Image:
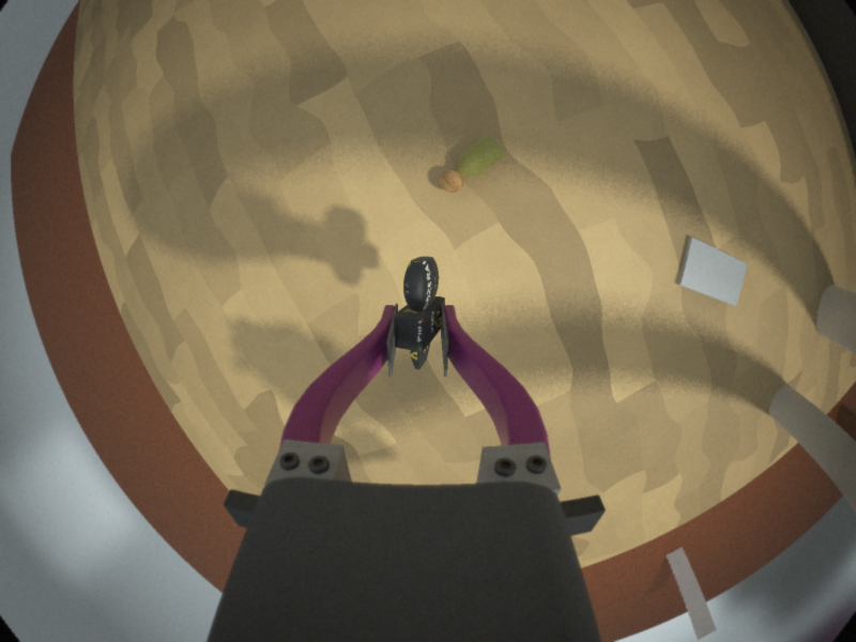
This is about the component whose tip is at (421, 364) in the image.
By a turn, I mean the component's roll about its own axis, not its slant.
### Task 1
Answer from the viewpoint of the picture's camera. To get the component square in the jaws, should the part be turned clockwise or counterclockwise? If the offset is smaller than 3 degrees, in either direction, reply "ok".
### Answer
Counterclockwise

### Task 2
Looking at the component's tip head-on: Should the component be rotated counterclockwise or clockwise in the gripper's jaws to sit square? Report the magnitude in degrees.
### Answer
17 degrees clockwise

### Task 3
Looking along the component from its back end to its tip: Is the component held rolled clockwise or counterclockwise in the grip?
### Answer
Clockwise

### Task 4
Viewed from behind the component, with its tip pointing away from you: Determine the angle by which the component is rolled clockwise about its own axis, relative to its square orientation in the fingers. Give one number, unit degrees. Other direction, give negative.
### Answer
17
